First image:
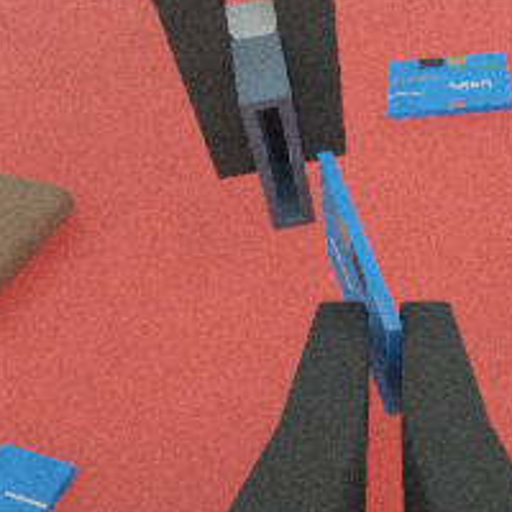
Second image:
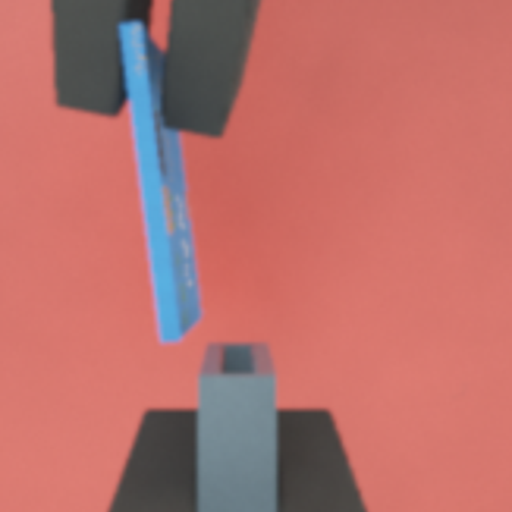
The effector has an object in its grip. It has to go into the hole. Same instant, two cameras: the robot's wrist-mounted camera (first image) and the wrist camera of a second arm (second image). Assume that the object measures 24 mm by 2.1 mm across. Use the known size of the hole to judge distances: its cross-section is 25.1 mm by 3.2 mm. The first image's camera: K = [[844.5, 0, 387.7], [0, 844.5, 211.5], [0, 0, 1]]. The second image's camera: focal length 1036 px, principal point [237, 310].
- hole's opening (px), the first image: [281, 169]
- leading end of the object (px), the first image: [328, 203]
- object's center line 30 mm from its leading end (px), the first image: [389, 363]
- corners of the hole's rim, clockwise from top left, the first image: [256, 112], [278, 108], [303, 217], [283, 221]
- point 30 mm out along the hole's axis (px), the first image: [310, 338]
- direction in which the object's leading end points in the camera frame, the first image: [-0.32, -0.73, 0.60]
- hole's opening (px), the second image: [237, 356]
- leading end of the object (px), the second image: [184, 330]
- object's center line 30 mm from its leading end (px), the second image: [150, 61]
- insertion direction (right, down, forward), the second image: [0.00, 1.00, 0.07]
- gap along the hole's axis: 2.0 mm
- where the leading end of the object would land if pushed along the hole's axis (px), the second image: [184, 348]
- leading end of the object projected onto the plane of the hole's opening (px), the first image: [326, 194]
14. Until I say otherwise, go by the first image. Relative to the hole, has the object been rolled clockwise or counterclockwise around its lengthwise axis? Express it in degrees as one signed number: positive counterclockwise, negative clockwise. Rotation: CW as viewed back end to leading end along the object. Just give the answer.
-3.4
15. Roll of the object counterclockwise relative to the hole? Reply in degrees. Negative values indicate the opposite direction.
-3.4
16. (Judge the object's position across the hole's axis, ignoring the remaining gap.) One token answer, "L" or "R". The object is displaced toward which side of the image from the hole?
R
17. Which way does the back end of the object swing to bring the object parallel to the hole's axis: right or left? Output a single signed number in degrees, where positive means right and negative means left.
-6.9
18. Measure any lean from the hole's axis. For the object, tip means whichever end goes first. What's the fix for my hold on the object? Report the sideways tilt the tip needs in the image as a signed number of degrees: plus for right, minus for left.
6.9°
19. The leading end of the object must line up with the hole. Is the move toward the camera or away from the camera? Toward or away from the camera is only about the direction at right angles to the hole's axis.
toward
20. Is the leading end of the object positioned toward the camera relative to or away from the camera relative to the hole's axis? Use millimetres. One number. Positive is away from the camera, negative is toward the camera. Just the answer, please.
7.8
